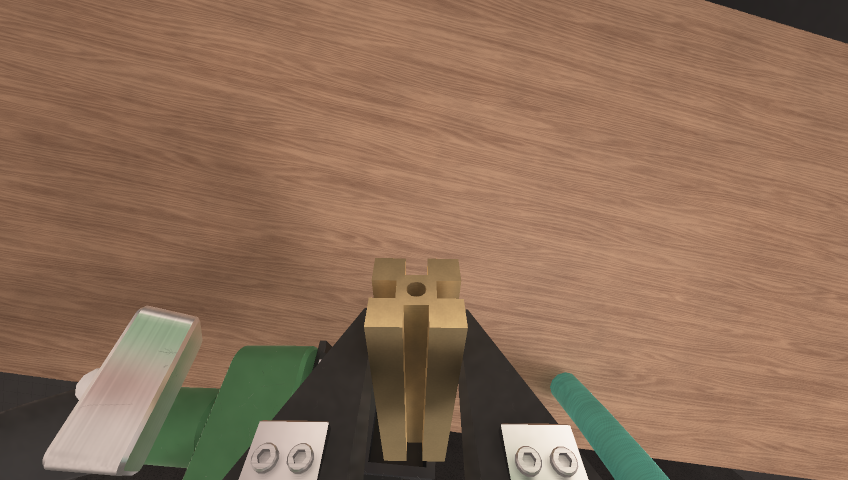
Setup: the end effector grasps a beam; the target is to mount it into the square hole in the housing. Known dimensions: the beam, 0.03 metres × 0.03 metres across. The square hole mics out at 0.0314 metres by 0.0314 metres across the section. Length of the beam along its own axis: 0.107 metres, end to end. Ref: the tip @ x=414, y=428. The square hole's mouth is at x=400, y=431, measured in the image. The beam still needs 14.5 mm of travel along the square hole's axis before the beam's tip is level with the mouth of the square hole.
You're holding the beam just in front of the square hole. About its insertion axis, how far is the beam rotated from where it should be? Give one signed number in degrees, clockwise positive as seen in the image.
-3°

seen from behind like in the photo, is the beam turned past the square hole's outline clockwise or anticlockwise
anticlockwise

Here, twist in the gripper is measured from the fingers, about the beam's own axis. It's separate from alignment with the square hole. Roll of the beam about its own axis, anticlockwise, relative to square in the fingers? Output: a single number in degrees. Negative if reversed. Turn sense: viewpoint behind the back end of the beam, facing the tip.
0

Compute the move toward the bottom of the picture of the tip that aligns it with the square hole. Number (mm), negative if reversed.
-0.5

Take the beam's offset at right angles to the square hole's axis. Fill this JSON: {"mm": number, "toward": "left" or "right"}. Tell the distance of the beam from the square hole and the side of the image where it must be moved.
{"mm": 7.1, "toward": "left"}

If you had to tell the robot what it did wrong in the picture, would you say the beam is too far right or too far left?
I'd say it's too far right.

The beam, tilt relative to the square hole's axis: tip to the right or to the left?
Right

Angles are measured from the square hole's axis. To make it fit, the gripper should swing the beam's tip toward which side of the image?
Left

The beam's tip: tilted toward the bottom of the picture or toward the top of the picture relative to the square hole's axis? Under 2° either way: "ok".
Down

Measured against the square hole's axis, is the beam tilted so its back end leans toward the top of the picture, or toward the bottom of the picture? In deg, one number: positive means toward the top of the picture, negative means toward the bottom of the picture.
14
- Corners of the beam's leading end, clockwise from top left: x=388, y=399, x=441, y=400, x=444, y=461, x=384, y=460
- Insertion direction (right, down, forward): [-0.08, 0.60, 0.79]
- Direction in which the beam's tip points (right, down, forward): [-0.01, 0.78, 0.63]
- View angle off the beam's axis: 22°
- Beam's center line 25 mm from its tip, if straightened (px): x=418, y=420
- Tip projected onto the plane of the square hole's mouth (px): x=412, y=432
